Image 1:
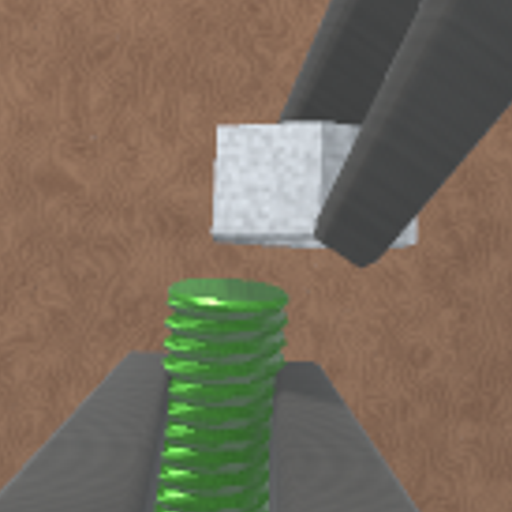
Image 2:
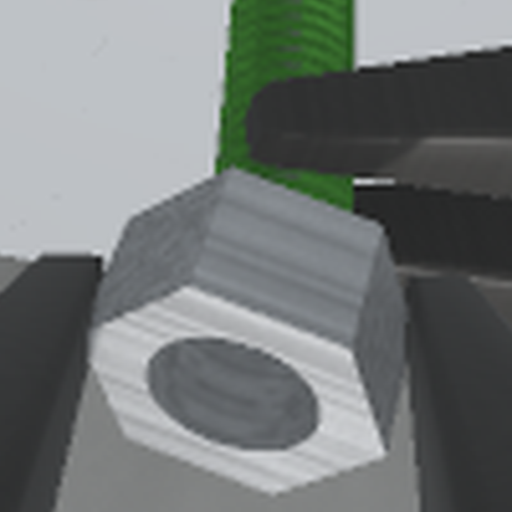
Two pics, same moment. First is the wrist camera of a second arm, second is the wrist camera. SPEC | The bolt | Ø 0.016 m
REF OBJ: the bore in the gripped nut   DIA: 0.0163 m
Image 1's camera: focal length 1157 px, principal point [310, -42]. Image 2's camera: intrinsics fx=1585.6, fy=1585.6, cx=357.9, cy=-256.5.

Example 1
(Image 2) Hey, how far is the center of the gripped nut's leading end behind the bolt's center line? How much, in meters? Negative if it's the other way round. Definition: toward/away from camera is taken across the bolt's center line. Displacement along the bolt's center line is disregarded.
-0.011
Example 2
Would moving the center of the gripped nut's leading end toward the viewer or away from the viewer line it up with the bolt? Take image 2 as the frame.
away
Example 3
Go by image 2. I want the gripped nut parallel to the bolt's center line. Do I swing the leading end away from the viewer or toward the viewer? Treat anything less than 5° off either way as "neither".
neither
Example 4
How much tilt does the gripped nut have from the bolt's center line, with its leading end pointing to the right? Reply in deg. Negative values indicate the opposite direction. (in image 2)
12
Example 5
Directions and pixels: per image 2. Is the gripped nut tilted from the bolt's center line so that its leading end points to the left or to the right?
right
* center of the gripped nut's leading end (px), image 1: [310, 243]
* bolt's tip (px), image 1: [229, 289]
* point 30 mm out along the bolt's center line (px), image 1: [247, 51]
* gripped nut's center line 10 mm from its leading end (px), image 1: [313, 165]
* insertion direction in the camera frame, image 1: [-0.07, 0.99, -0.09]
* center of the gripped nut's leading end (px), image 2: [271, 272]
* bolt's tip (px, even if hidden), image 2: [278, 286]
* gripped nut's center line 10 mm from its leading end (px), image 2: [243, 361]
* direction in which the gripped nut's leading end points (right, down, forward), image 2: [0.21, -0.54, 0.81]
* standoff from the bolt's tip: 0.006 m
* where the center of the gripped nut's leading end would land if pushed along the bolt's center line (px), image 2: [274, 221]
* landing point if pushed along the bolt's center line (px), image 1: [307, 289]
